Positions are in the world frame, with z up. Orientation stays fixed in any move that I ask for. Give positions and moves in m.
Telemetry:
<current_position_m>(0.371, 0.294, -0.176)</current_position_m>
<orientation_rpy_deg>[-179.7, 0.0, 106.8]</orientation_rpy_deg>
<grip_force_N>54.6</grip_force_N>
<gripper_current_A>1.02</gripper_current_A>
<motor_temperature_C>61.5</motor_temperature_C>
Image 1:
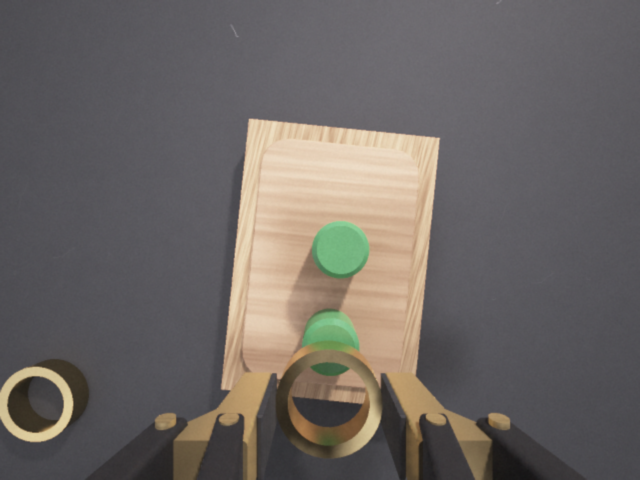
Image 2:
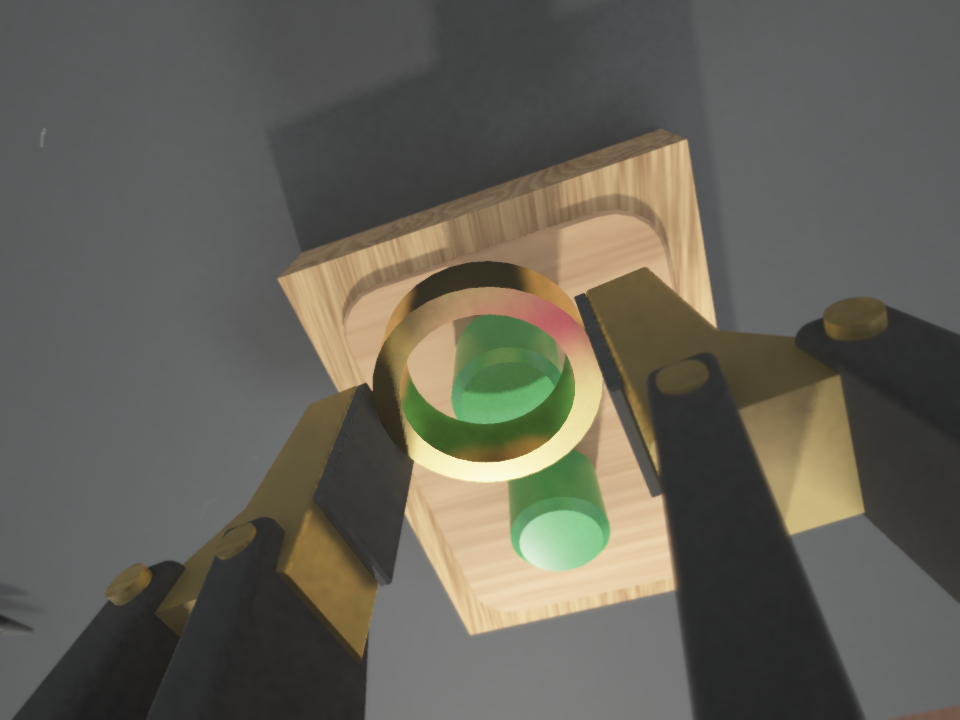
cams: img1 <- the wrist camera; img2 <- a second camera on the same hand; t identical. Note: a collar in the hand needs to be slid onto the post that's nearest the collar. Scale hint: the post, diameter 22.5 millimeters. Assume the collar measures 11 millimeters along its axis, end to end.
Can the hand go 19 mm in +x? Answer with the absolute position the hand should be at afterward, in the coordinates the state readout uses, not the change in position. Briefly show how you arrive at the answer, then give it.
Now at (0.371, 0.294, -0.176)
Move by (0.019, 0.000, 0.000)
x: 0.371 + 0.019 = 0.390
y: 0.294 + 0.000 = 0.294
z: -0.176 + 0.000 = -0.176
Answer: (0.390, 0.294, -0.176)

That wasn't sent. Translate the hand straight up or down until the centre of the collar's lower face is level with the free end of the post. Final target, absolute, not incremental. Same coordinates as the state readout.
(0.371, 0.294, -0.181)
